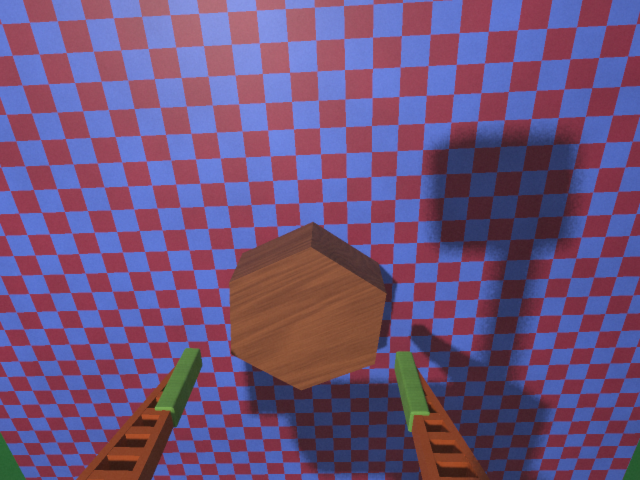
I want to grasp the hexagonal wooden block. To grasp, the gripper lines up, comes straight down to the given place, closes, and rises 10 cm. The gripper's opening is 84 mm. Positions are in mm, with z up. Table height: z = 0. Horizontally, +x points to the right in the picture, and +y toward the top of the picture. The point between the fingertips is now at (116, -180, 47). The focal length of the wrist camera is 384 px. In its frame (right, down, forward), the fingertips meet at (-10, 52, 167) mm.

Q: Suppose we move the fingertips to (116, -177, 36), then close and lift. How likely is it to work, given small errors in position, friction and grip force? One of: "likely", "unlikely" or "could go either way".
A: unlikely

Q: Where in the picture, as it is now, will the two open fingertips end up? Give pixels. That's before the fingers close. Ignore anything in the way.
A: (207, 334) and (391, 337)

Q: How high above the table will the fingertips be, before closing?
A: 36 mm

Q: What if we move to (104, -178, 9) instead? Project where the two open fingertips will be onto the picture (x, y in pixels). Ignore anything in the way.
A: (200, 304) and (360, 306)

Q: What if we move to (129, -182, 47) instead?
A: (232, 359) and (424, 362)

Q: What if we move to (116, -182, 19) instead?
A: (218, 321) and (385, 324)

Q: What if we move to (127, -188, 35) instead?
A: (235, 352) and (413, 355)

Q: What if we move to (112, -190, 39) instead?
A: (201, 362) and (382, 365)

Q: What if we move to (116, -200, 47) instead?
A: (207, 391) and (391, 394)
